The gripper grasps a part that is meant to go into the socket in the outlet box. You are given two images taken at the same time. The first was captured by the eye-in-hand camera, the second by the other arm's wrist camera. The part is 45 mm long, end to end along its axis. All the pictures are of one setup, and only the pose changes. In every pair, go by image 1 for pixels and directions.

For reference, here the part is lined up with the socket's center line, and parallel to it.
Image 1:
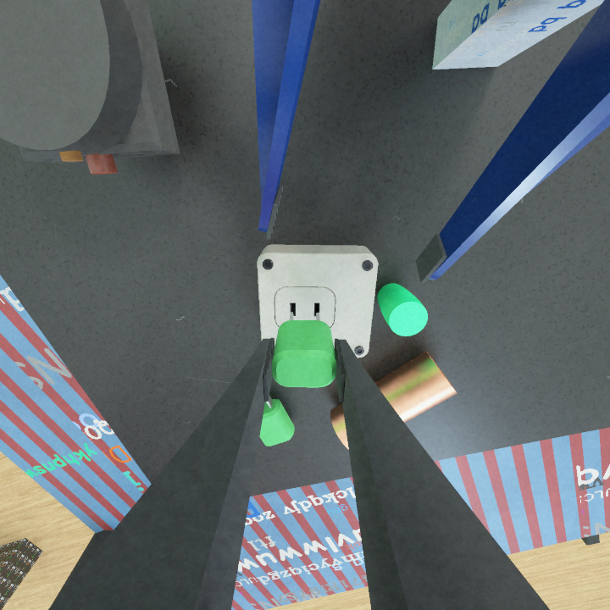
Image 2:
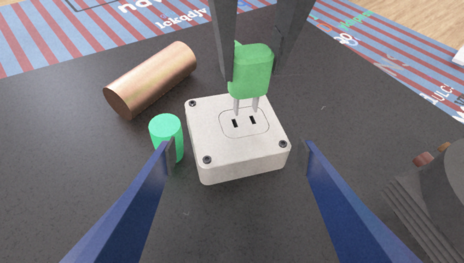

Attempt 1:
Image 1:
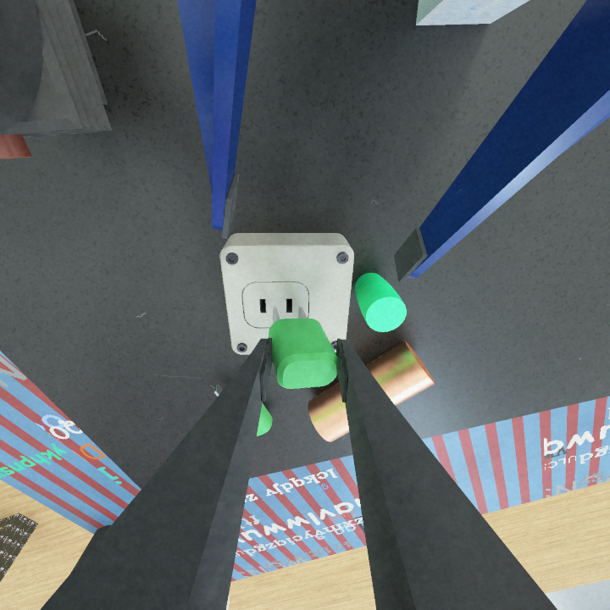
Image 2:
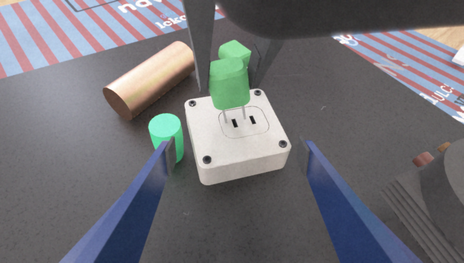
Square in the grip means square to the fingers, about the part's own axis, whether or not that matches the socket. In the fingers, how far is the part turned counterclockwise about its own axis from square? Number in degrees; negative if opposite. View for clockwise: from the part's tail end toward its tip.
-6.8
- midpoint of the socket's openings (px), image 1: (276, 305)
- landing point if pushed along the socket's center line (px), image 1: (287, 311)
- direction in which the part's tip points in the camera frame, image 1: [-0.24, -0.47, 0.85]
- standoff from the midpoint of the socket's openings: 1 mm

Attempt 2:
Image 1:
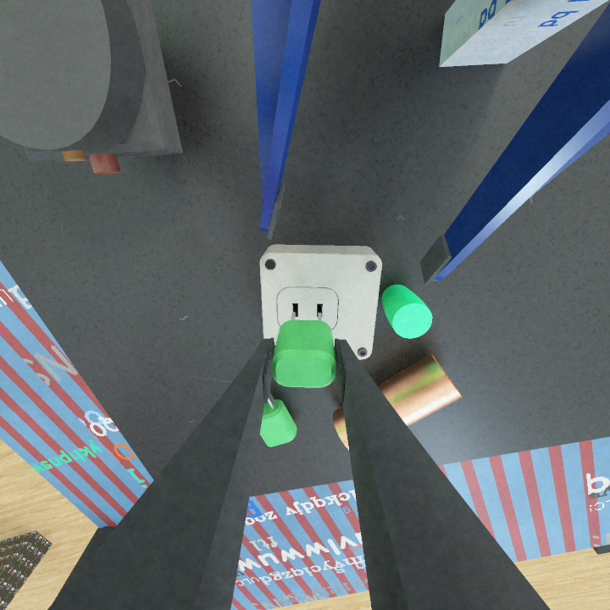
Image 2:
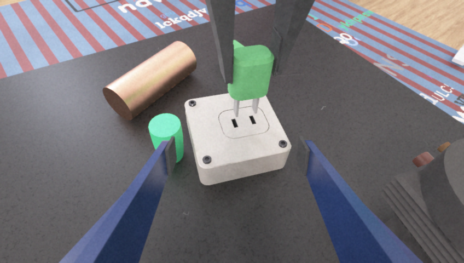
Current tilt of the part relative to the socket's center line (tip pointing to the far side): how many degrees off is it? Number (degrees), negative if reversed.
-0.1
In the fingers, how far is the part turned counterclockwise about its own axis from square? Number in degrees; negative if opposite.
0.0
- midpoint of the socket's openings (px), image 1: (307, 310)
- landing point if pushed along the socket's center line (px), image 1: (307, 310)
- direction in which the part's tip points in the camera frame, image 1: [0.03, -0.39, 0.92]
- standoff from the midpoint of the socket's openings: 9 mm
